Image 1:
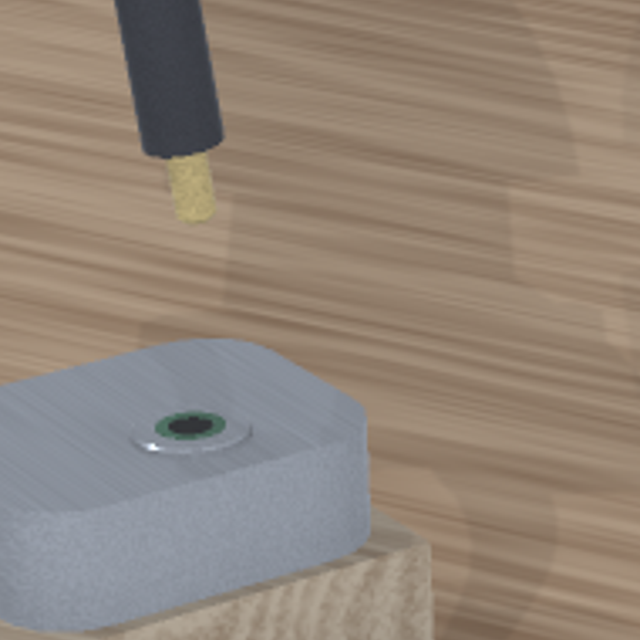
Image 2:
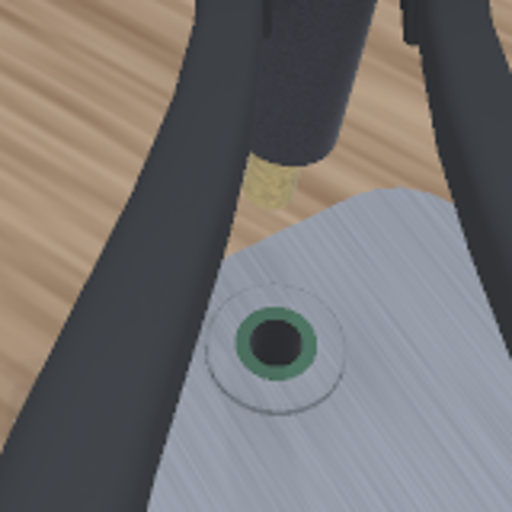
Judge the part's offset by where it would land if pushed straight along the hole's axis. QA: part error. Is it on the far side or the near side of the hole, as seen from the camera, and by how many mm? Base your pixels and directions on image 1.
Far side, 1.0 mm
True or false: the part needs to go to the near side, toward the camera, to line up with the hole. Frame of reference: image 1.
True
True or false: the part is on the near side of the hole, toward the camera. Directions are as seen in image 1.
False
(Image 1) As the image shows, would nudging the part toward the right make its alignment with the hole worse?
Yes
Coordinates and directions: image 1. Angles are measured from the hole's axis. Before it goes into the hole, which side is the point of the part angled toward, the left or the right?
It's angled toward the right.
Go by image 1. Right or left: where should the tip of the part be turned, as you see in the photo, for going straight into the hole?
left
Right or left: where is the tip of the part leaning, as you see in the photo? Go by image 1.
right
